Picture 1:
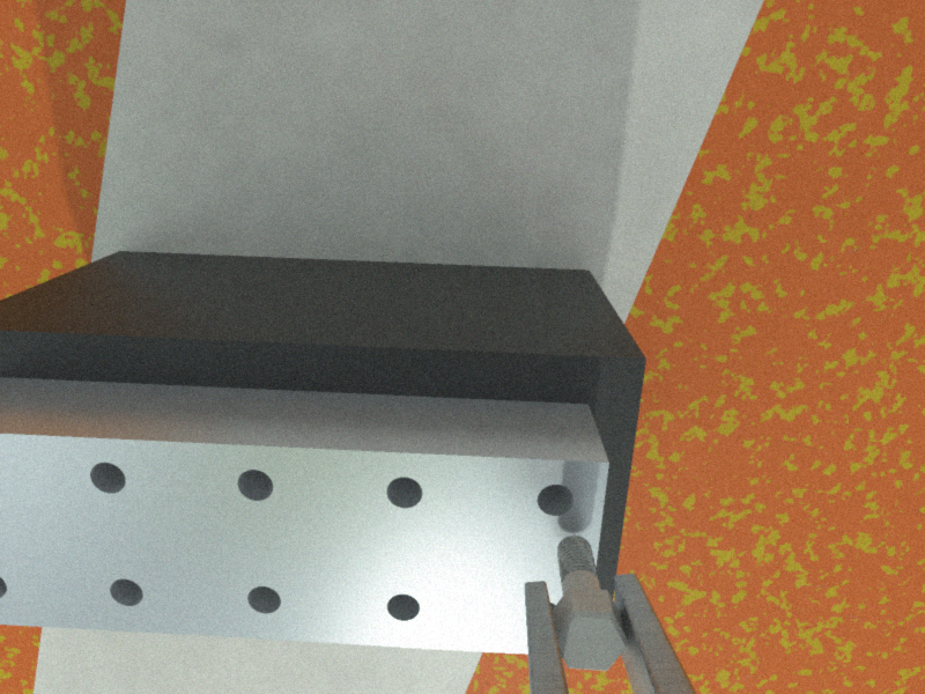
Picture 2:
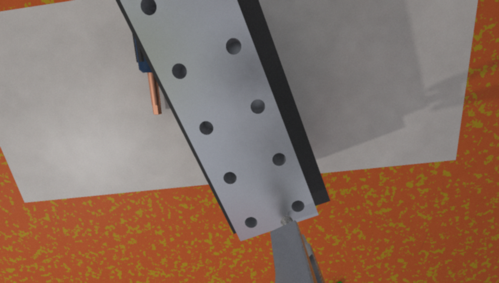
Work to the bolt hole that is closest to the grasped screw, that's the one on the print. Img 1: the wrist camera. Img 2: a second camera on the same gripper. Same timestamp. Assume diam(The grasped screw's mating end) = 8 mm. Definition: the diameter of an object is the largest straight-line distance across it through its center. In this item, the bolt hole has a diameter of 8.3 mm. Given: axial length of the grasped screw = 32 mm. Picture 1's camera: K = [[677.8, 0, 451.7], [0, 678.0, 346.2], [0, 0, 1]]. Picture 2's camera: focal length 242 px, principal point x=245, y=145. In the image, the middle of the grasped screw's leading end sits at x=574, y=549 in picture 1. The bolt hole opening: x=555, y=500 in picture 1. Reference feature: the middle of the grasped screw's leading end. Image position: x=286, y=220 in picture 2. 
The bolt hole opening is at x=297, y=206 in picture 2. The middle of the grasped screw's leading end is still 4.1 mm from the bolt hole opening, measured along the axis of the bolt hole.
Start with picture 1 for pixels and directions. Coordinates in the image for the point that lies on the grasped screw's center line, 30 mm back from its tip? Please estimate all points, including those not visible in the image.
x=589, y=637
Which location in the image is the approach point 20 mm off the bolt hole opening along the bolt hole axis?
x=565, y=555
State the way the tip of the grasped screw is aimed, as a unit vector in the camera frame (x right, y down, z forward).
[0.08, -0.25, 0.96]
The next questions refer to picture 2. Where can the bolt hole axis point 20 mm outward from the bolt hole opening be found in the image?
x=304, y=225
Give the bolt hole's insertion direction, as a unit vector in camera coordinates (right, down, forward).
[0.03, -0.29, 0.96]
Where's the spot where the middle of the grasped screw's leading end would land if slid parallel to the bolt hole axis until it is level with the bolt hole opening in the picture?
x=285, y=217
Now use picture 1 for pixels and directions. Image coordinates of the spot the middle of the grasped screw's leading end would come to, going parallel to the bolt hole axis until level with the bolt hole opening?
x=571, y=538
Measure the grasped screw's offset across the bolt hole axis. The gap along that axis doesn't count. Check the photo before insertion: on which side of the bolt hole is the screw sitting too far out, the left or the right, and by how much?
The right, 2 mm
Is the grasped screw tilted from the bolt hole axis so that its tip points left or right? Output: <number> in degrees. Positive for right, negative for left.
+1
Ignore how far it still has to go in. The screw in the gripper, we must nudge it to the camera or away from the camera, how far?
To the camera, 11 mm.
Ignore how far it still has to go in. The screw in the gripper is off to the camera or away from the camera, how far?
Away from the camera, 11 mm.
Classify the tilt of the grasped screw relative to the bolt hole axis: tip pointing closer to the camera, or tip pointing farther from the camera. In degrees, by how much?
Farther, 5 degrees
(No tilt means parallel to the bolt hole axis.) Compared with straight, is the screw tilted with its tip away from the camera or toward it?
It's tilted with its tip away from the camera.
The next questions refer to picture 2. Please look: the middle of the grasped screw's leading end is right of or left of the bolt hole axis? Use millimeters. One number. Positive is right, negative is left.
-10
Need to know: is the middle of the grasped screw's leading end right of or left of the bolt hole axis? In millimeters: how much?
Left, 10 mm
